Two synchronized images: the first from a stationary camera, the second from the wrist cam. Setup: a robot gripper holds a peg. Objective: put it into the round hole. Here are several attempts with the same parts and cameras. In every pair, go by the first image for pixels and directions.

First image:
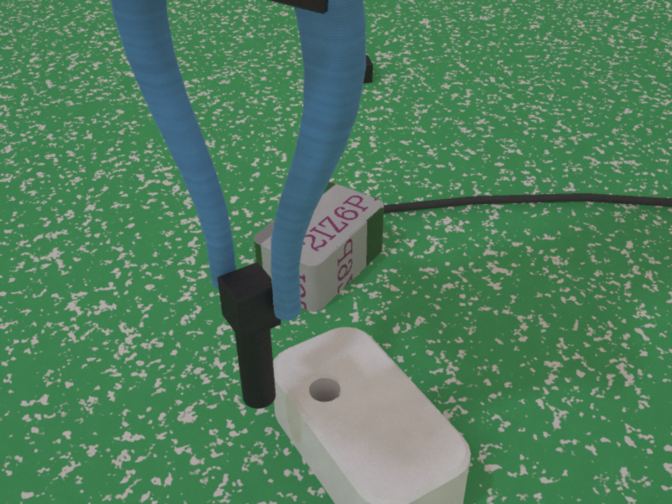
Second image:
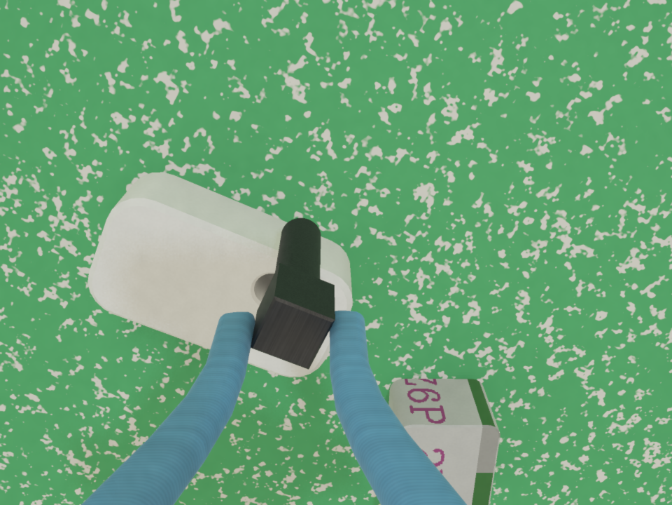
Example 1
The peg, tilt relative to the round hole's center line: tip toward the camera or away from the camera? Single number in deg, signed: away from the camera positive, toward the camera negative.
0
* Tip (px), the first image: (259, 395)
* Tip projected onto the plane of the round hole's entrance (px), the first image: (261, 419)
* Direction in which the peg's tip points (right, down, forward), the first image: [0.01, 0.79, 0.62]

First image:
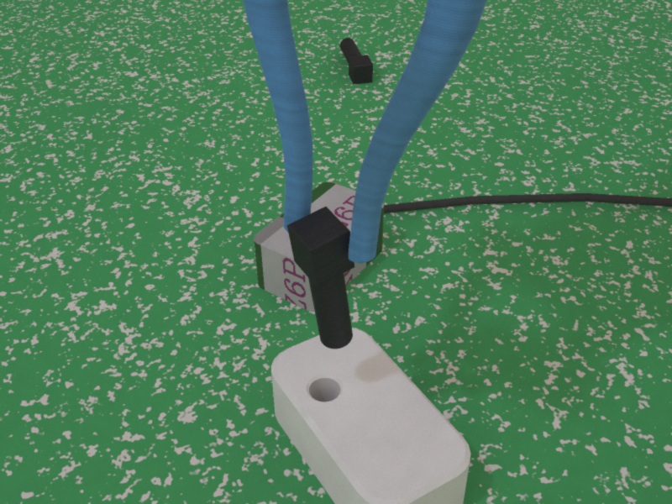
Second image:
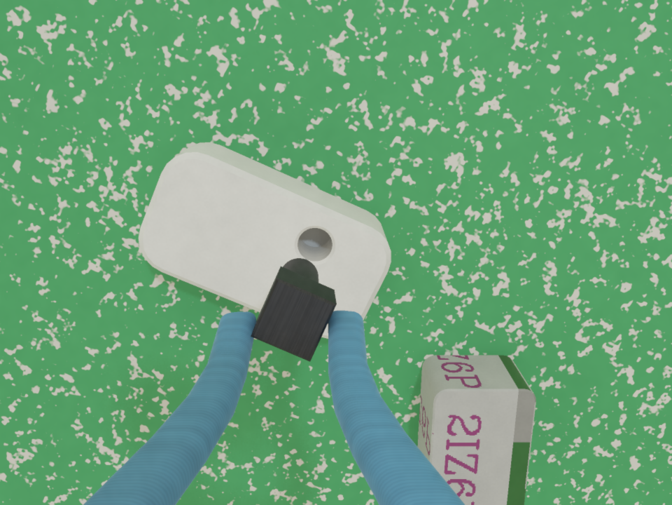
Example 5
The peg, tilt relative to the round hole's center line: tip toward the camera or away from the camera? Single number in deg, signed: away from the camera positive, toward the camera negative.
+7
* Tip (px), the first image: (336, 335)
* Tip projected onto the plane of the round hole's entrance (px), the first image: (336, 390)
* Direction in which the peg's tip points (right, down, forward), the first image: [0.11, 0.70, 0.71]

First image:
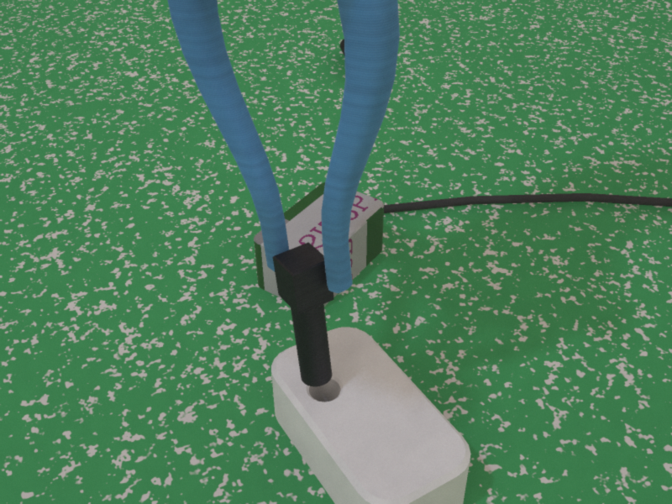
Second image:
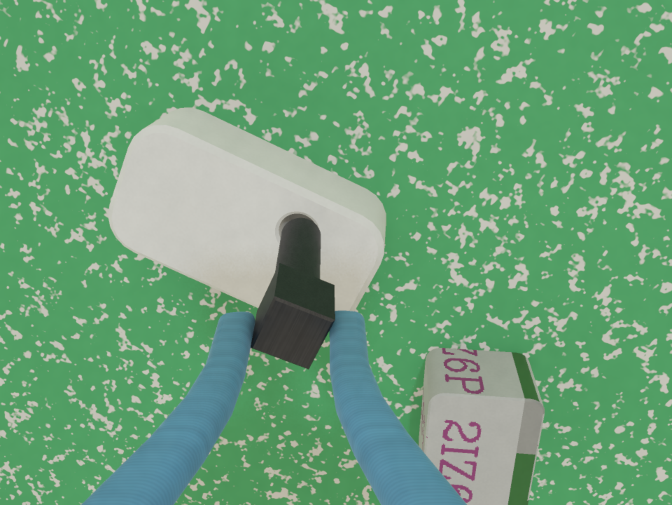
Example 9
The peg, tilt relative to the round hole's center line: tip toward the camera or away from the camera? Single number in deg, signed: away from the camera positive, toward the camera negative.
-5
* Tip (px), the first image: (316, 375)
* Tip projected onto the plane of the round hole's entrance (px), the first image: (317, 388)
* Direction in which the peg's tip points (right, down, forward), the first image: [0.08, 0.83, 0.55]

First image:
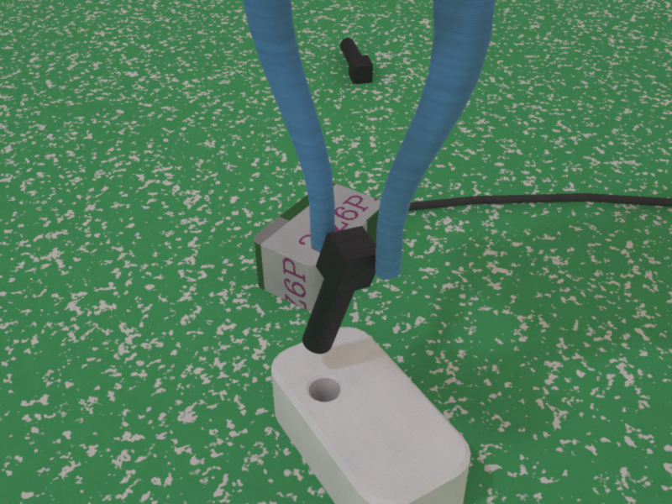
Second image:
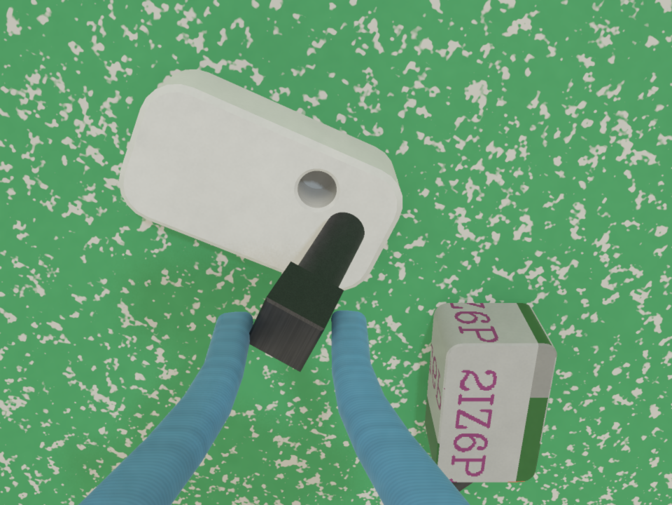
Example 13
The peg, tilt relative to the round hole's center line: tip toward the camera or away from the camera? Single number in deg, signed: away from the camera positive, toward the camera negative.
+7
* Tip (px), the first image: (317, 341)
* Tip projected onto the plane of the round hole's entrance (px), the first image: (318, 367)
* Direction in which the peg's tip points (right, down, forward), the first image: [-0.26, 0.69, 0.68]
